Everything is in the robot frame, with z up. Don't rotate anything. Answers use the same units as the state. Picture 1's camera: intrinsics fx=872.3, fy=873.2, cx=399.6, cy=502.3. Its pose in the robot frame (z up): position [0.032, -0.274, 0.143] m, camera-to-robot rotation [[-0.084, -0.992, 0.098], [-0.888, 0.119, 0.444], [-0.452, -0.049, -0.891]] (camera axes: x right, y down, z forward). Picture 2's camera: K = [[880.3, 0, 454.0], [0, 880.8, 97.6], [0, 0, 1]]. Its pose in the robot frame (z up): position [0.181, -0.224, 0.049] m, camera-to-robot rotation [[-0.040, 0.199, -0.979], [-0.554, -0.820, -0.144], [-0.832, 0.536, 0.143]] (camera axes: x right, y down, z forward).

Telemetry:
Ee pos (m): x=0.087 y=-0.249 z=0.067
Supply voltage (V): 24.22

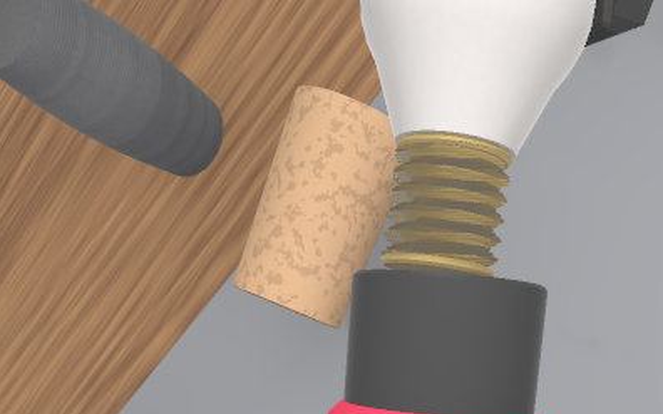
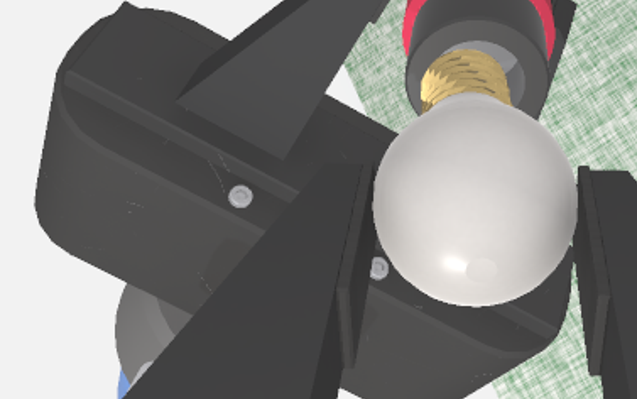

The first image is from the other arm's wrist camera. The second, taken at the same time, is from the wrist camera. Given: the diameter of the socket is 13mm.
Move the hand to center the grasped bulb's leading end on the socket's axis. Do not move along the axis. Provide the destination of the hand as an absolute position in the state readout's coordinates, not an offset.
x=0.087 y=-0.250 z=0.066
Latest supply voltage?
24.22 V
